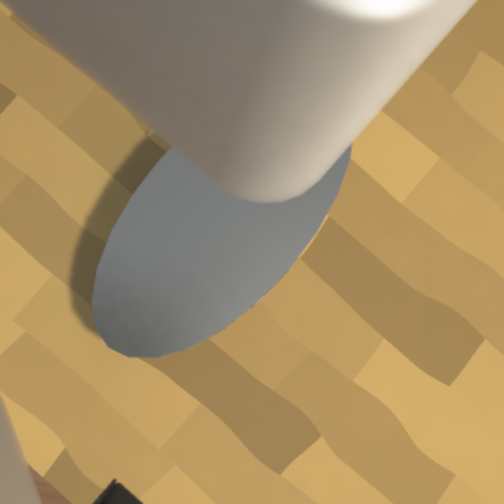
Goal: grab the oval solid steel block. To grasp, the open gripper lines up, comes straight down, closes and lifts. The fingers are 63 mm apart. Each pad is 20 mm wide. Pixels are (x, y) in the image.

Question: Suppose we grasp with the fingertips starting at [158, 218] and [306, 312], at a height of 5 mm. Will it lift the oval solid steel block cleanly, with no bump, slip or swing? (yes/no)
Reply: no
